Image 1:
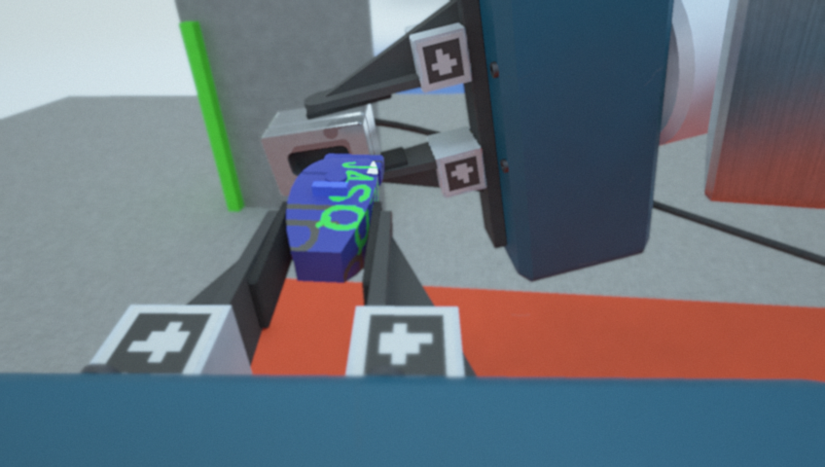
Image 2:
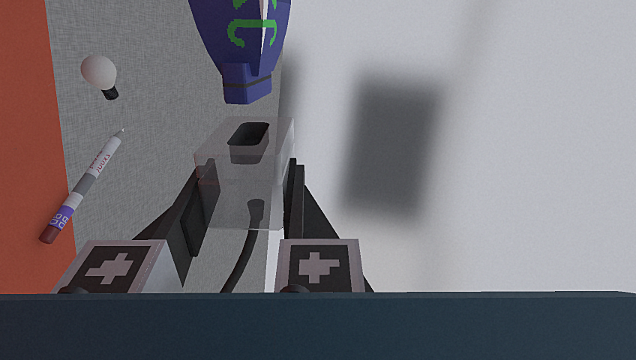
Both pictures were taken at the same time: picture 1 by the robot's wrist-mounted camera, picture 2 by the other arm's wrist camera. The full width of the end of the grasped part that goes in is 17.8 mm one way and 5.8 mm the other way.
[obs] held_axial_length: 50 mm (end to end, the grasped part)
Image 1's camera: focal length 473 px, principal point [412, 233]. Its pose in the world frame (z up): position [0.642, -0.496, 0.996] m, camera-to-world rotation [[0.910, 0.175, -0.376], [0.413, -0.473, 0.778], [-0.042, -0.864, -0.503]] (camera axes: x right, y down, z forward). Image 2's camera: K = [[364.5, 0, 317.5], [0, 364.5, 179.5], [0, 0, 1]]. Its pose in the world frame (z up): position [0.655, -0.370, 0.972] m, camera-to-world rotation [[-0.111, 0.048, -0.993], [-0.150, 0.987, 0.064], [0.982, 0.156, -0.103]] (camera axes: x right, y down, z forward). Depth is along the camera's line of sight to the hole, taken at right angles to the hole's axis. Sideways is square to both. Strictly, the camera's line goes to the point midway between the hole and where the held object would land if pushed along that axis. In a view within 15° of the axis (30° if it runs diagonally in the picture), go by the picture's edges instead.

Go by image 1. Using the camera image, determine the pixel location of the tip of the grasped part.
[355, 162]
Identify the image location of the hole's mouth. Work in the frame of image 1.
[319, 161]
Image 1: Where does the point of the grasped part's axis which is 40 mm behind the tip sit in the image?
[327, 241]
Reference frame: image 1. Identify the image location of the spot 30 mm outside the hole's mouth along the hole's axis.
[301, 209]
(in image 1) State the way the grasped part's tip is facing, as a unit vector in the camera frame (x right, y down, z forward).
[0.07, -0.58, 0.81]
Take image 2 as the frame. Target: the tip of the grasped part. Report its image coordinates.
[250, 97]
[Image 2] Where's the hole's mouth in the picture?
[249, 132]
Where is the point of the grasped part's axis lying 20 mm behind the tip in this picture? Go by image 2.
[244, 6]
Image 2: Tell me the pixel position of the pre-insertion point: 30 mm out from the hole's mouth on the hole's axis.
[240, 23]
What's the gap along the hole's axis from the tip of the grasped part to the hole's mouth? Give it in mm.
14 mm
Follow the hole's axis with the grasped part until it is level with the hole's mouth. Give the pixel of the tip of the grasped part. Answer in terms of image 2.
[254, 152]
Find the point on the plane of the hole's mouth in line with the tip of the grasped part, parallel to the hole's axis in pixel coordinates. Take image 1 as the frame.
[360, 142]
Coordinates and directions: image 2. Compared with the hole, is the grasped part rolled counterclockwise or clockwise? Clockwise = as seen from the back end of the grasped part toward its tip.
clockwise
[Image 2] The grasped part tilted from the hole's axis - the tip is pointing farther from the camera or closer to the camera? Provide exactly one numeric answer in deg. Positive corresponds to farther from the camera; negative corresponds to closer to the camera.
-3
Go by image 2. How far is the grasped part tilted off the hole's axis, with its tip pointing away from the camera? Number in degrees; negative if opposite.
-3
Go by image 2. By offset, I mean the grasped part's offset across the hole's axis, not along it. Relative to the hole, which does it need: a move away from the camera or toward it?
away
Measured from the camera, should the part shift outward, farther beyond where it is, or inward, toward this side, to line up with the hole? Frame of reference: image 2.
Outward
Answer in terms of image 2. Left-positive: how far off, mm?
-1 mm
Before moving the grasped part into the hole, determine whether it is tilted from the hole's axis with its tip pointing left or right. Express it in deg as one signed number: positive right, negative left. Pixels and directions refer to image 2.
-1
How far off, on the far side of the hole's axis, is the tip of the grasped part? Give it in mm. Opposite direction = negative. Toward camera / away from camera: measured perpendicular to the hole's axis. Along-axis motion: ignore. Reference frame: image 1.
-11
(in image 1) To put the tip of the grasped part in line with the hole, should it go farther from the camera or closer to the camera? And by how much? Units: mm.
farther, 11 mm
